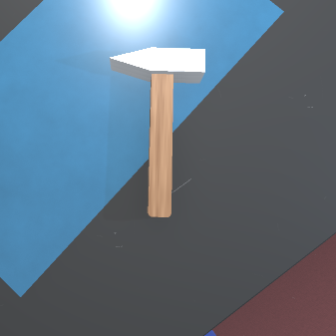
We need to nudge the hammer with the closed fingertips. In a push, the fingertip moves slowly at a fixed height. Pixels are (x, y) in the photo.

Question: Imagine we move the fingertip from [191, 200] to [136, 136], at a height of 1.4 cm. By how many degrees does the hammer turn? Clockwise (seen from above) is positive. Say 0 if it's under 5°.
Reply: 29
